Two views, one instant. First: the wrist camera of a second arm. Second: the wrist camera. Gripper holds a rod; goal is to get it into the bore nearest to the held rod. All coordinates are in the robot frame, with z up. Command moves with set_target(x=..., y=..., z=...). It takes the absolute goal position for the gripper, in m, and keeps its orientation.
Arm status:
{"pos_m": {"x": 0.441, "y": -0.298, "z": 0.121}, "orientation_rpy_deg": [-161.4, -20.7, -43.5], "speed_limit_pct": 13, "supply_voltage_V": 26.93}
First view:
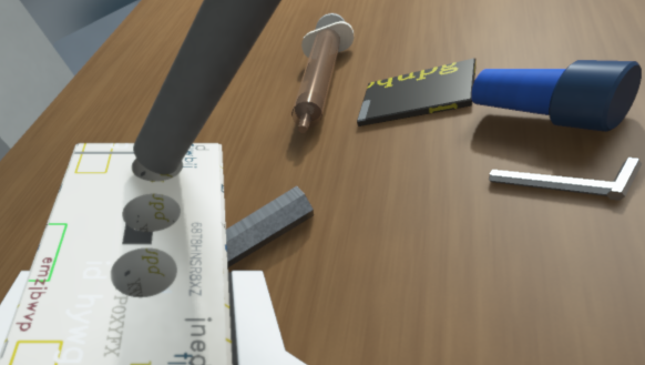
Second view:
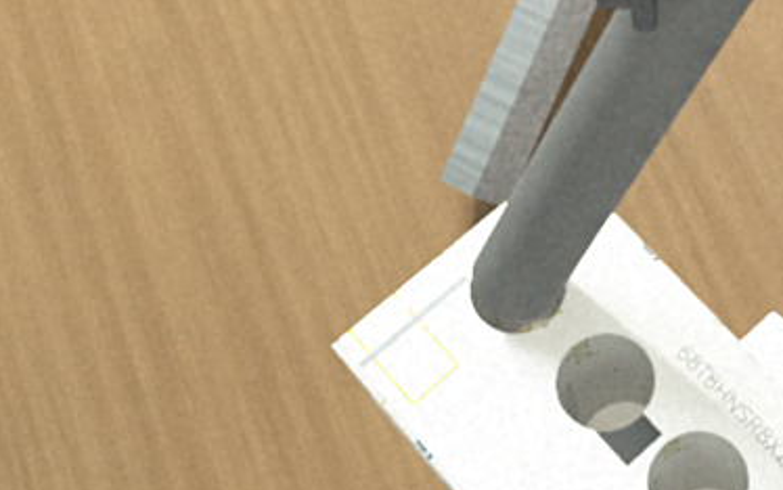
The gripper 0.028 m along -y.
set_target(x=0.441, y=-0.326, z=0.121)
